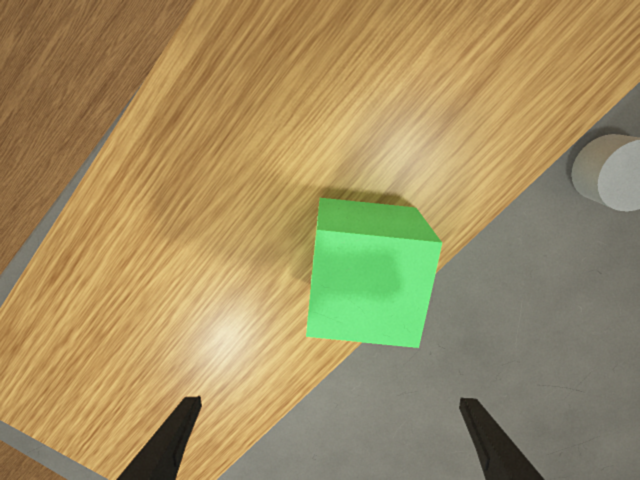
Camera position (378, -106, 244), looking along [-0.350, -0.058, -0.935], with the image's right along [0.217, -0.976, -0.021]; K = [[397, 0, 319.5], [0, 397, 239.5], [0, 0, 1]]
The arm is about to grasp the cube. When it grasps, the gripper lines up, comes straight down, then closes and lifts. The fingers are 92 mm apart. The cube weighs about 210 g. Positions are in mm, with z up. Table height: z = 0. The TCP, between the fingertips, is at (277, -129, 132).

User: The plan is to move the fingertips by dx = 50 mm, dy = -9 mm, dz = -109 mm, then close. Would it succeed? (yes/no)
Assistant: no

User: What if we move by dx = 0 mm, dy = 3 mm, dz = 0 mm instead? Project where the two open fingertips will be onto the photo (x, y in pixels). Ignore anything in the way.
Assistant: (193, 399) and (451, 400)

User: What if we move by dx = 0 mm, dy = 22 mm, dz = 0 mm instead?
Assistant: (141, 389) and (400, 391)

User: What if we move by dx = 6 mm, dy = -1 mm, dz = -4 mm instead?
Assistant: (207, 380) and (463, 382)
